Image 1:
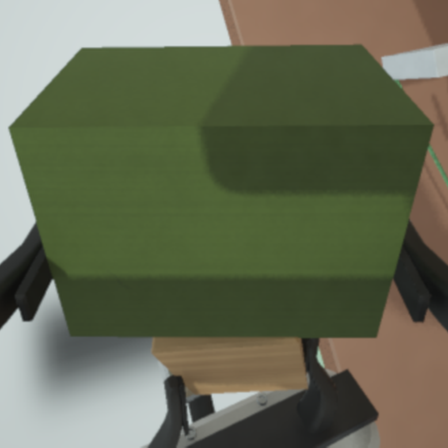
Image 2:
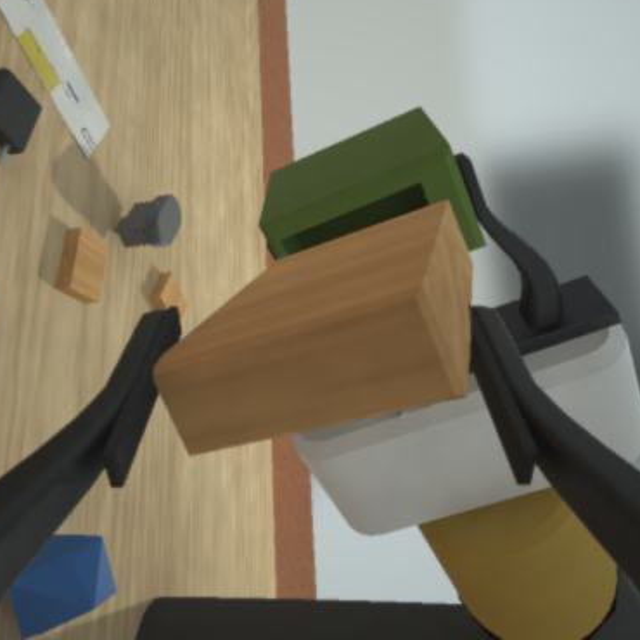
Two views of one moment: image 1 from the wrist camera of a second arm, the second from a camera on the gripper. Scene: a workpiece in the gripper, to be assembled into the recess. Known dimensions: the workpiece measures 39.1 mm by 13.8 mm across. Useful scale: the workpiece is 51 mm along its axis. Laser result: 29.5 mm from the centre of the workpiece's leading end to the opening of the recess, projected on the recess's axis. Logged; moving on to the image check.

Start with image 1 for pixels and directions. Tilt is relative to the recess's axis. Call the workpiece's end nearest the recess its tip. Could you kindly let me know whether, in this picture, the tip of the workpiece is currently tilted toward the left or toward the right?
The tip is tilted toward the left.

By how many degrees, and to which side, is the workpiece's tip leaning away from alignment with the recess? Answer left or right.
10 degrees, left

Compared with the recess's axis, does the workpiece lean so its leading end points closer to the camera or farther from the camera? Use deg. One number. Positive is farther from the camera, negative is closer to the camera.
-17

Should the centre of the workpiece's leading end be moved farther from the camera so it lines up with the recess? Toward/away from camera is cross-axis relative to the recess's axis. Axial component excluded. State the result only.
no

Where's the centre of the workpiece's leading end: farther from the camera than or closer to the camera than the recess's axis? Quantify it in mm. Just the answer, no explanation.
farther, 7.8 mm

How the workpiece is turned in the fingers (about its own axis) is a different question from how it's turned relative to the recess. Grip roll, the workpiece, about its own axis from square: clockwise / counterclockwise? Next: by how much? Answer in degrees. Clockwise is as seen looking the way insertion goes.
counterclockwise, 23 degrees

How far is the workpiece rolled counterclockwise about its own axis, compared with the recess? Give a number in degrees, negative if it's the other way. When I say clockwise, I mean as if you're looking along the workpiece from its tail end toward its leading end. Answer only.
1

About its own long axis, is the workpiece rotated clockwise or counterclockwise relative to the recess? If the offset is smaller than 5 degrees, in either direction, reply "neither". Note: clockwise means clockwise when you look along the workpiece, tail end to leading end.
neither
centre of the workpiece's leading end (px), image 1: [222, 319]
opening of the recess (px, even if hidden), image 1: [236, 264]
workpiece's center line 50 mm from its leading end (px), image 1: [249, 369]
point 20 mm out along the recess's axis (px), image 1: [236, 323]
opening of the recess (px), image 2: [359, 234]
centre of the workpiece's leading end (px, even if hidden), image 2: [370, 260]
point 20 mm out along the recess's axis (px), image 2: [365, 272]
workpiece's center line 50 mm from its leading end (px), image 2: [292, 380]
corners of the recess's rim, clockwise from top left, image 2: [279, 240], [420, 182], [439, 229], [303, 283]
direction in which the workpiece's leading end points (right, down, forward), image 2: [0.30, -0.23, 0.93]
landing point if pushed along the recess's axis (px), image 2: [360, 205]
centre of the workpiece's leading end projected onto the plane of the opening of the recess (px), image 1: [220, 238]
